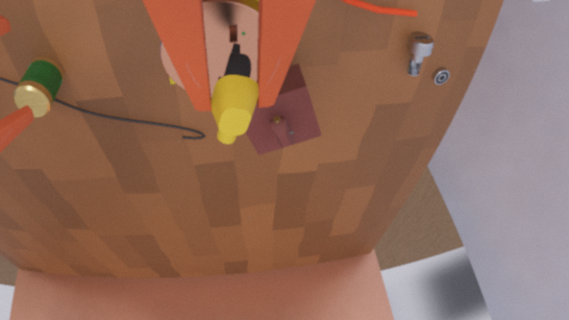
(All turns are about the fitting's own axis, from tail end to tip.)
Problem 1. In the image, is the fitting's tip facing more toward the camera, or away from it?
away
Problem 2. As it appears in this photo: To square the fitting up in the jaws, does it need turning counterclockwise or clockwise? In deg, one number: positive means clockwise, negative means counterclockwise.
-15.3
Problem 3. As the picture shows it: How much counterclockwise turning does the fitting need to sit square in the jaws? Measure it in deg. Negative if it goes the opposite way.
15.3
